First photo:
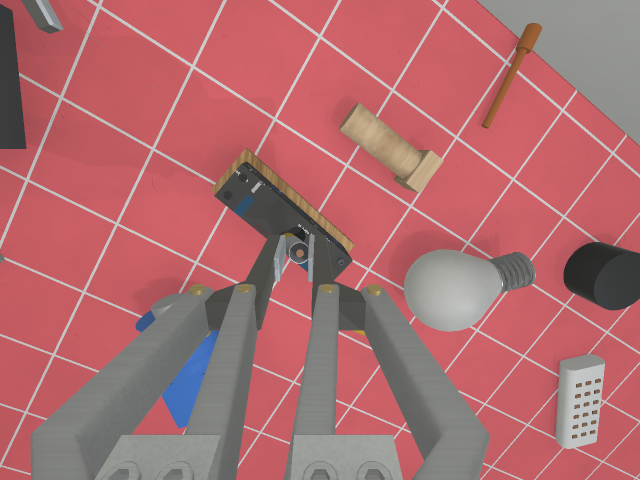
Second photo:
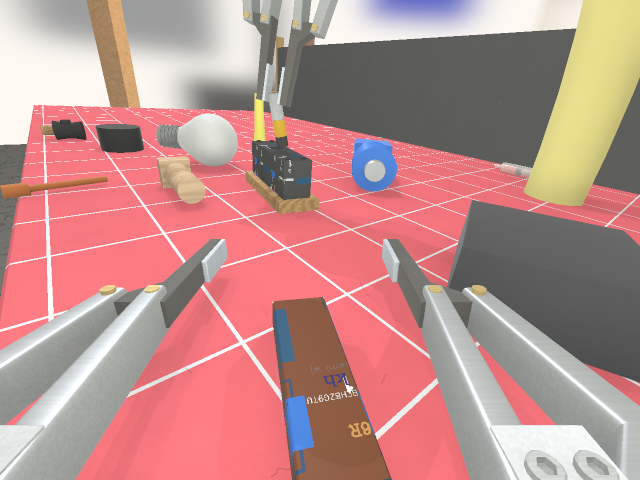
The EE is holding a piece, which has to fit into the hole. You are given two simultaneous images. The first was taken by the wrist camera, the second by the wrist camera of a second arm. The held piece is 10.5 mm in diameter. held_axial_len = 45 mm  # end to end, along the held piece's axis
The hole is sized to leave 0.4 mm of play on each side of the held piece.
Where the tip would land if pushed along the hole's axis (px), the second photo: (282, 148)
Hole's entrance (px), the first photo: (296, 235)
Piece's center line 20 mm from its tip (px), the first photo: (291, 245)
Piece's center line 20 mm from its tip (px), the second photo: (278, 123)
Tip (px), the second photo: (282, 146)
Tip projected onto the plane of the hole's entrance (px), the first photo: (285, 238)
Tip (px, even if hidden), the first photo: (285, 239)
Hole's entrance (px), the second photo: (275, 148)
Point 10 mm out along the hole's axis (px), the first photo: (297, 240)
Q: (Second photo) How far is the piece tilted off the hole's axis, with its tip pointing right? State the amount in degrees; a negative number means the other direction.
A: 10.3
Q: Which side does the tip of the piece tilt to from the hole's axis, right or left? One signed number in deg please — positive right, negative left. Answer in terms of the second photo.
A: 10.3
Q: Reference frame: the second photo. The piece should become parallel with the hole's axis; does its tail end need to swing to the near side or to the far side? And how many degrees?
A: 2.9° to the far side
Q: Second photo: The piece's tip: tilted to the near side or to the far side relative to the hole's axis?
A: Far side
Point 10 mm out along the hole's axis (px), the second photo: (275, 136)
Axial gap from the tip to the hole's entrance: 2.4 mm
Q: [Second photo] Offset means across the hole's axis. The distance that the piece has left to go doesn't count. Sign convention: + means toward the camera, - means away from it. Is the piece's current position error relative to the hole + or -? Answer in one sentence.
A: The error is +.
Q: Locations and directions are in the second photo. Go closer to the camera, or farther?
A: Farther.
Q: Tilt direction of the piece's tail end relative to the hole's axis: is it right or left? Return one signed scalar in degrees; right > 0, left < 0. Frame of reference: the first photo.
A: 8.5
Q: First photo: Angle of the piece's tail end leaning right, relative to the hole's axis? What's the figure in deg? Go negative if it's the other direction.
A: 8.5
